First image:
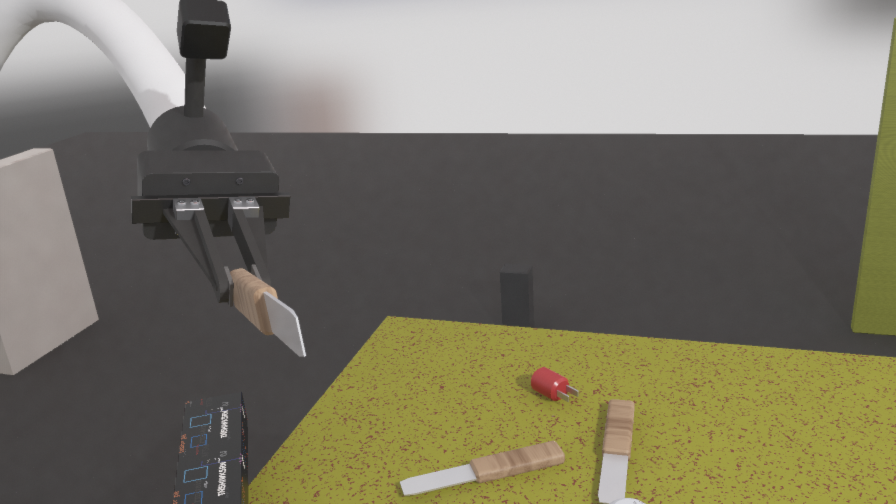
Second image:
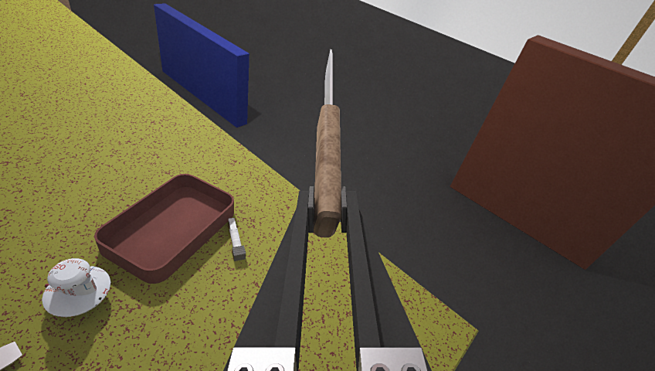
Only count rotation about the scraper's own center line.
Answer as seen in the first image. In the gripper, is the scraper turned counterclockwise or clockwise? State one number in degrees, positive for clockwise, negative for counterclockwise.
-10
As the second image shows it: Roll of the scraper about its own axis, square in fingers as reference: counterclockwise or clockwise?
clockwise
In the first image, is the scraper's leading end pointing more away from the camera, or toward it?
toward
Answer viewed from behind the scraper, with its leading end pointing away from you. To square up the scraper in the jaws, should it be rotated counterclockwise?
yes
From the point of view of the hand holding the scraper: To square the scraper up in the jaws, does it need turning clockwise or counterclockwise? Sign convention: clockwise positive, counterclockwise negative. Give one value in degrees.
-10
